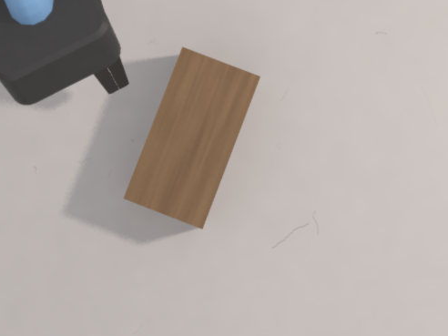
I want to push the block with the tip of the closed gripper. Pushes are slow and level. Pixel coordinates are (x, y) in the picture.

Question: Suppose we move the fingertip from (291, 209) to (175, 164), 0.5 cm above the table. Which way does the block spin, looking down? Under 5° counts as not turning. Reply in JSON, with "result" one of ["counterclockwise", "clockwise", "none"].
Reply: {"result": "clockwise"}
